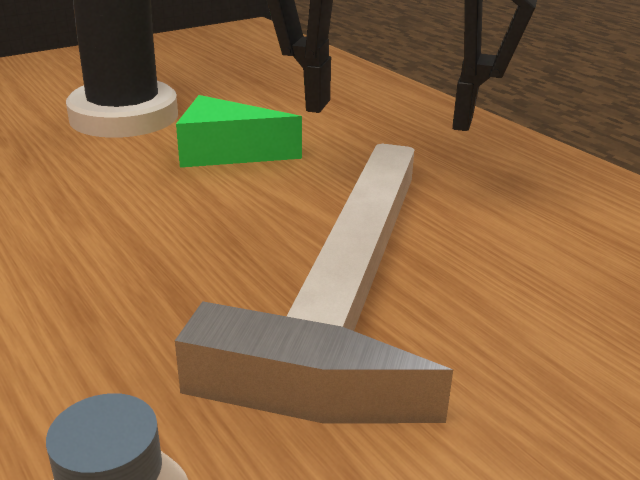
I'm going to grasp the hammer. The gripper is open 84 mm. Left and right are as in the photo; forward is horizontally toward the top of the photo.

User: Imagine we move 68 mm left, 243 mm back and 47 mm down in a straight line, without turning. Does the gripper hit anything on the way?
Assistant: Yes
